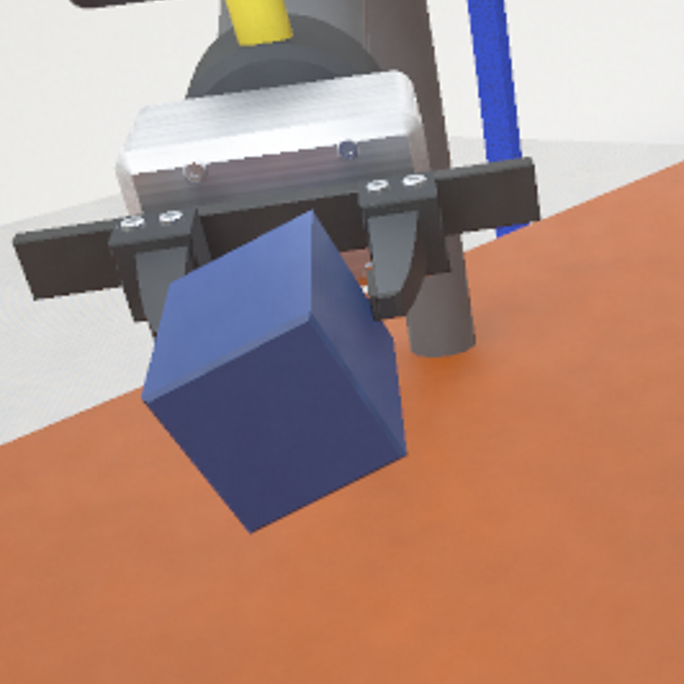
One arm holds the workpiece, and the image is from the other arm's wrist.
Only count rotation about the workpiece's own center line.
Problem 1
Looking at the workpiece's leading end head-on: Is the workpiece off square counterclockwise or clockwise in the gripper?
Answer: Counterclockwise
